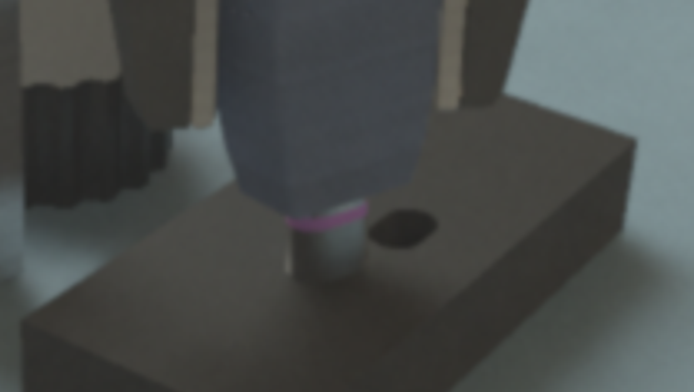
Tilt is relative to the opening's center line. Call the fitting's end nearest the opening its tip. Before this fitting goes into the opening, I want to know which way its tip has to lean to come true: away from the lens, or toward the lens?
Away from the lens

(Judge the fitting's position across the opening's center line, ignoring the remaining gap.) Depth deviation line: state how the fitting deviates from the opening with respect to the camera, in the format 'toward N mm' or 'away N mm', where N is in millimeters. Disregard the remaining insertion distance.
toward 10 mm

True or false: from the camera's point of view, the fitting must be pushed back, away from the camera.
True

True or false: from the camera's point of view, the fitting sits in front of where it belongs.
True

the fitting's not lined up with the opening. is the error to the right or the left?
to the left

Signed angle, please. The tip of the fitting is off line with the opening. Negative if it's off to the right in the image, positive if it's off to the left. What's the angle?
-5°

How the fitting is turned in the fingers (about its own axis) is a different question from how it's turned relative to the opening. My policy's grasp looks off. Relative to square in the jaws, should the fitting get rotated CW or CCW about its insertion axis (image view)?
CW

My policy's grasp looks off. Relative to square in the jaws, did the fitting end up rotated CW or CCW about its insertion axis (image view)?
CCW

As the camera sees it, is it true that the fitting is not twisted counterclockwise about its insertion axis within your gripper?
No

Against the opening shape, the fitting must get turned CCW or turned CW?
CCW
